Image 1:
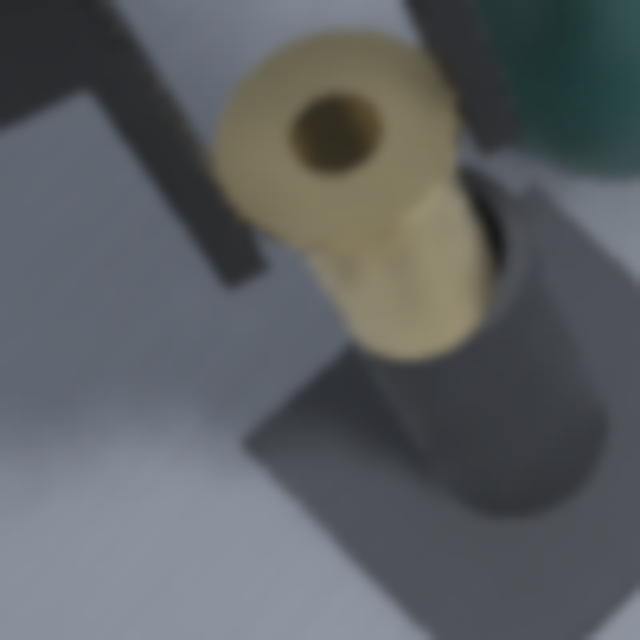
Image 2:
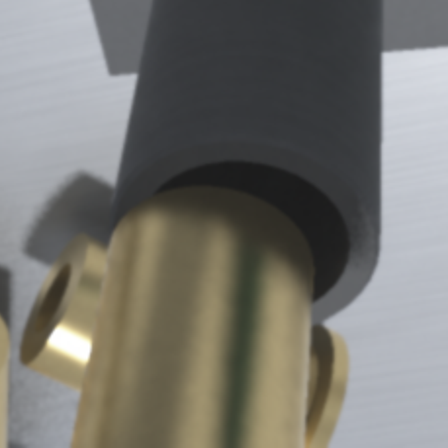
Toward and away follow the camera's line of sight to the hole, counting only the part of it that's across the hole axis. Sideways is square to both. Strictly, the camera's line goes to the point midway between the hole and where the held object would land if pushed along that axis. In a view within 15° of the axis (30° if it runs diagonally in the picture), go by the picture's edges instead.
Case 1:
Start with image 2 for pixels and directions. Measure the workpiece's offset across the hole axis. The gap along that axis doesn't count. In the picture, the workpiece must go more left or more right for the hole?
More right
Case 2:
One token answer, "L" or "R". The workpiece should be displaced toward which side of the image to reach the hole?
R
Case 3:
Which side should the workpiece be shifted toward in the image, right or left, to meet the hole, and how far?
Right, 2.3 mm
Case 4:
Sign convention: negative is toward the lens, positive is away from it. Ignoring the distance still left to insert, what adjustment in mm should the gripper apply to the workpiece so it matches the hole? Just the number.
-2.6
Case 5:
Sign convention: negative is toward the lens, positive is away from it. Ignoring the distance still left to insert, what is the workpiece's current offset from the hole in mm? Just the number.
2.6
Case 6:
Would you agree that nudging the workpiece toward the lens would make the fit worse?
No
